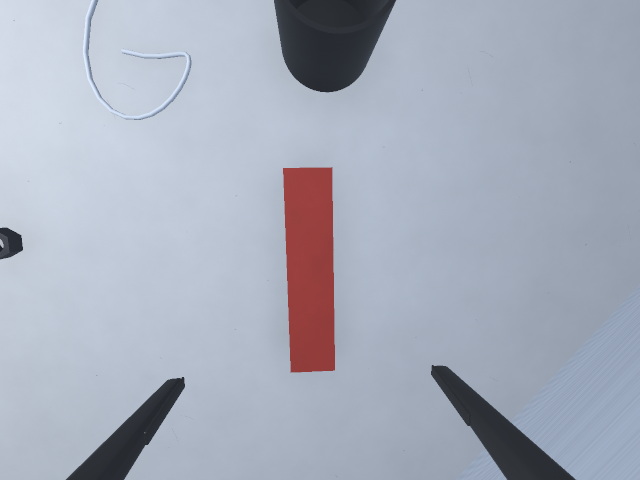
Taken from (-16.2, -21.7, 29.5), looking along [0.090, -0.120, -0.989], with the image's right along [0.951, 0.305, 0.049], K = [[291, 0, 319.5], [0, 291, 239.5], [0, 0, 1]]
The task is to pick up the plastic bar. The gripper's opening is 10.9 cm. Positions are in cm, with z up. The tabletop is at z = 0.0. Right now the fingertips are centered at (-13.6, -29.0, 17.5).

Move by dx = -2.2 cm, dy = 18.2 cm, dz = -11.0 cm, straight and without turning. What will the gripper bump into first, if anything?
Nothing

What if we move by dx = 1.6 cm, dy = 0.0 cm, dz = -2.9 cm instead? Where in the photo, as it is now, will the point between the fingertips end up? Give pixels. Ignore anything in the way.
(337, 351)

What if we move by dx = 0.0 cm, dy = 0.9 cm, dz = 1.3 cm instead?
(317, 375)

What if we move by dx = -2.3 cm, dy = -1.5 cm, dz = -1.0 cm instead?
(253, 379)

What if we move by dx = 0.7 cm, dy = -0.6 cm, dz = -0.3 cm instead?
(320, 386)
